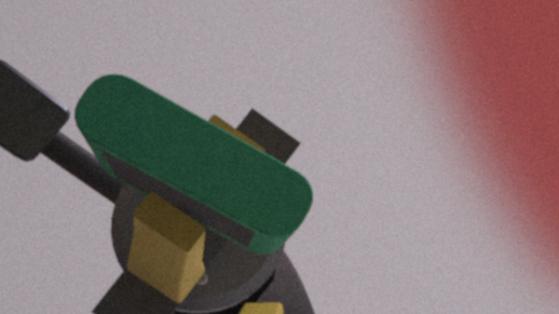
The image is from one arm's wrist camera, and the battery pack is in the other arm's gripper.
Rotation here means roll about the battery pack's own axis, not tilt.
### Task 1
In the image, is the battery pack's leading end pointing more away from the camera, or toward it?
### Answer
toward
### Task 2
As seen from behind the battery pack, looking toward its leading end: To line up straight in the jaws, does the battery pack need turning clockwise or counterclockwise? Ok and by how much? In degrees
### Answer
counterclockwise, 6°
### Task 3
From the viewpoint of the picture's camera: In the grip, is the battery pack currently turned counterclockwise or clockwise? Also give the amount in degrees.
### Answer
counterclockwise, 6°
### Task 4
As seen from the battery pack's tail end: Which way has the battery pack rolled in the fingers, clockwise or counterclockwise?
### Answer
clockwise
